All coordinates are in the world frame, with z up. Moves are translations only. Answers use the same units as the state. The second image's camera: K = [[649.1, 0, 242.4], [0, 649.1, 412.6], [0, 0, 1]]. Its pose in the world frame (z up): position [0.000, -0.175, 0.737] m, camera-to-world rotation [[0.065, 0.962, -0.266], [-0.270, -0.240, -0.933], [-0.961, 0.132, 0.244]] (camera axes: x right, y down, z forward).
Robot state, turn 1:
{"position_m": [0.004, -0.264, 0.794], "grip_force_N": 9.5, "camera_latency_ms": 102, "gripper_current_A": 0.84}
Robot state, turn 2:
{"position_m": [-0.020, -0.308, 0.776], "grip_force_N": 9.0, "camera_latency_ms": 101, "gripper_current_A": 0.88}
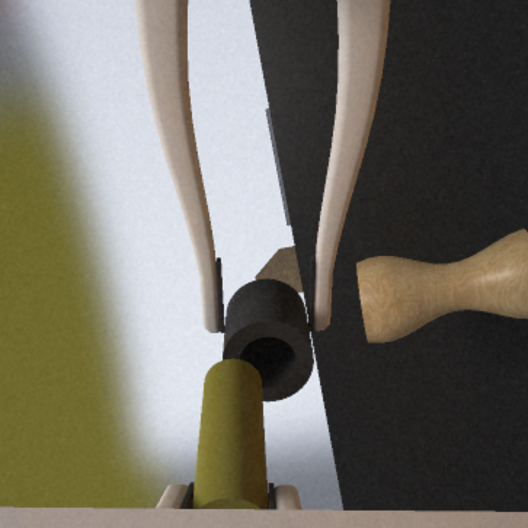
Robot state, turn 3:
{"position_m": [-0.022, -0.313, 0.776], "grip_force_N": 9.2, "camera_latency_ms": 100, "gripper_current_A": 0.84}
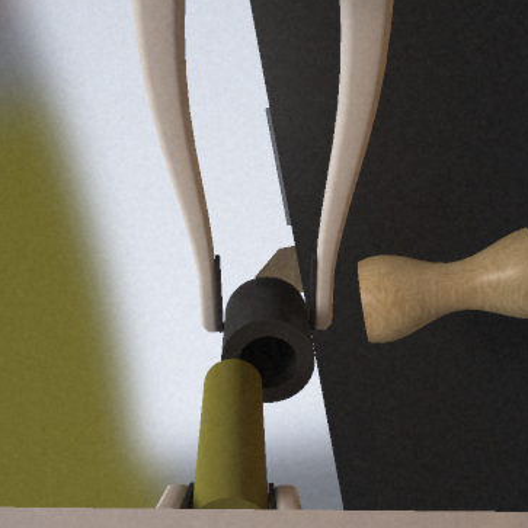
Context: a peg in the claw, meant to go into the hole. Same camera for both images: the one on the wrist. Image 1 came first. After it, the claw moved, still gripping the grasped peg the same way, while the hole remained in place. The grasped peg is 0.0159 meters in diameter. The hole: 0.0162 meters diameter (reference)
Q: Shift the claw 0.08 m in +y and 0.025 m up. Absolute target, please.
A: [-0.022, -0.233, 0.801]
